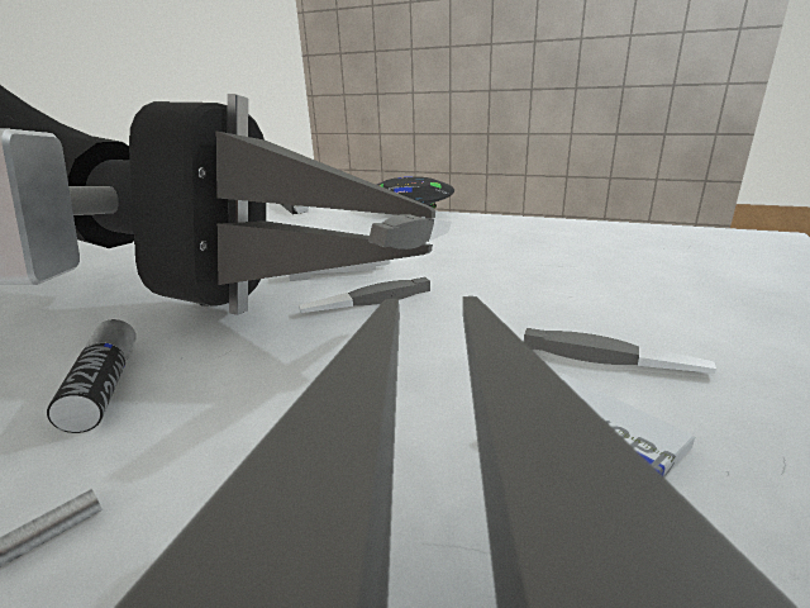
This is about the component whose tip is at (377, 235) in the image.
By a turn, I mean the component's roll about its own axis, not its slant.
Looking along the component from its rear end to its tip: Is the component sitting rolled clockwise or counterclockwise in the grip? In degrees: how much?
10 degrees counterclockwise
